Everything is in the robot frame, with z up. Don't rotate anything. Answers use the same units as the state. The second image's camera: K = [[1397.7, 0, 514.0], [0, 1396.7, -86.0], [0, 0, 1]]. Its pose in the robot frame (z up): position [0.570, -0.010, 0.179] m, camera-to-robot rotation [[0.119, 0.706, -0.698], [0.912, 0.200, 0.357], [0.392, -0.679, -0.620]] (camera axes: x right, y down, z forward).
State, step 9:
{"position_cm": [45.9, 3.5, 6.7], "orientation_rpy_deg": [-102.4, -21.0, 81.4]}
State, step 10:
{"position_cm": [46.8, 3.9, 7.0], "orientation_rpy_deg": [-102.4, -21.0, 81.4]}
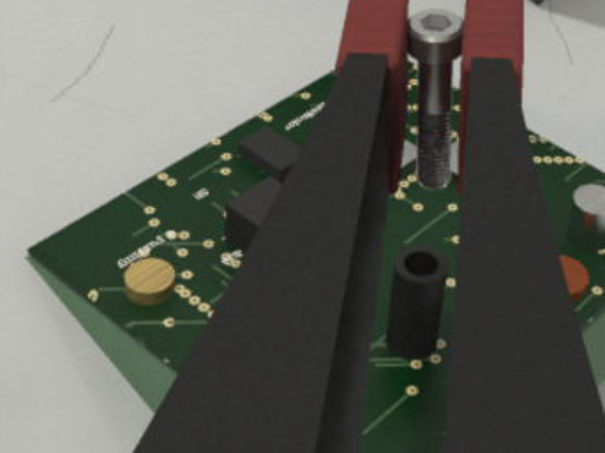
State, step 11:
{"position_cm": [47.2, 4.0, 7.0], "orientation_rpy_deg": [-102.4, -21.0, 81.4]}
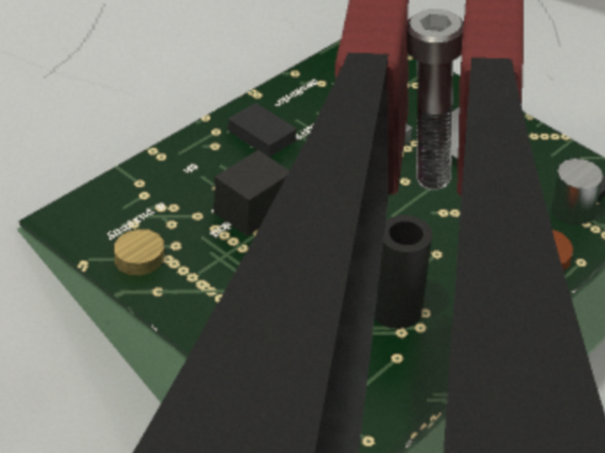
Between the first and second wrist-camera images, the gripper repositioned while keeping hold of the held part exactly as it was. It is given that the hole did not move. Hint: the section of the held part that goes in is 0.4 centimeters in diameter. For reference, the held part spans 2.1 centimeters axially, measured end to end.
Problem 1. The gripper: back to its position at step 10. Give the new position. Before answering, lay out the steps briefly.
Now at [47.2, 4.0, 7.0]
Move by [-0.4, -0.1, 0.0]
x: 47.2 - 0.4 = 46.8
y: 4.0 - 0.1 = 3.9
z: 7.0 + 0.0 = 7.0
=> [46.8, 3.9, 7.0]
